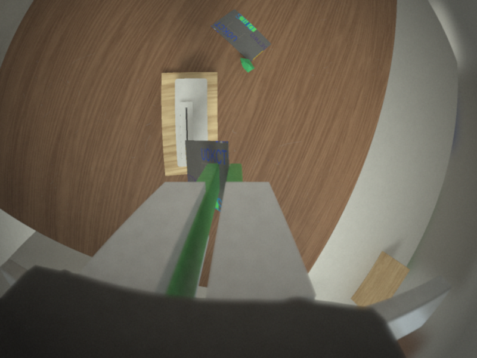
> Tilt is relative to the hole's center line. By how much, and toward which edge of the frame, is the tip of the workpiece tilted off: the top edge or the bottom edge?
2° toward the bottom edge
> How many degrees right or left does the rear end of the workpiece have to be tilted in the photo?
18° left.
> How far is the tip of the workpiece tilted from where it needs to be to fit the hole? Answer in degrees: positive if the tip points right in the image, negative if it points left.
-18°
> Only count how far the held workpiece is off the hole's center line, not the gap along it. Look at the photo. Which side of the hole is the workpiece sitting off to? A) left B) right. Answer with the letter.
A
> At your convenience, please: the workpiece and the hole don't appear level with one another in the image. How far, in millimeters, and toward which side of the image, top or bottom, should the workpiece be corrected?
Toward the top, 36.3 mm
